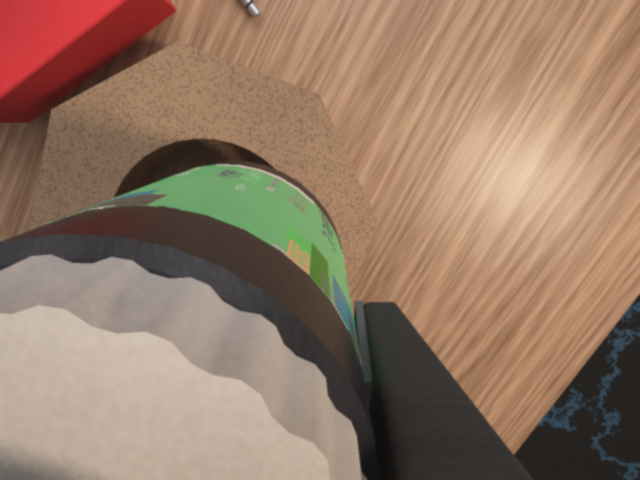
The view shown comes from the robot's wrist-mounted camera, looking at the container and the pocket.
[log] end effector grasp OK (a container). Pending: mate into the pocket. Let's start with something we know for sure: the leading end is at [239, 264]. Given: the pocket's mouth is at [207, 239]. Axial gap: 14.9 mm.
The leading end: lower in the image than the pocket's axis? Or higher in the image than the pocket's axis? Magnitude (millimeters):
Lower, 4.3 mm
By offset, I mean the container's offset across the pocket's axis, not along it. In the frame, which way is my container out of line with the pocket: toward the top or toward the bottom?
bottom
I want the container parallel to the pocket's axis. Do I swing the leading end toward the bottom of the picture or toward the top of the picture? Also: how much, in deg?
0 deg
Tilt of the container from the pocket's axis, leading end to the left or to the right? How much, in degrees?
0 deg
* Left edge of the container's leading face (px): [142, 264]
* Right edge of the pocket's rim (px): [306, 239]
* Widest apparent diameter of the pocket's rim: 201 px
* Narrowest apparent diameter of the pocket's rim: 186 px
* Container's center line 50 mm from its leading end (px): [196, 341]
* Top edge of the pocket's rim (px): [201, 138]
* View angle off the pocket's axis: 20 deg
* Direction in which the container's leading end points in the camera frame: [0.00, -0.26, 0.97]
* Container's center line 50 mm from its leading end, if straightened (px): [196, 341]
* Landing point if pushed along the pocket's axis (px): [246, 251]
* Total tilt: 0 deg
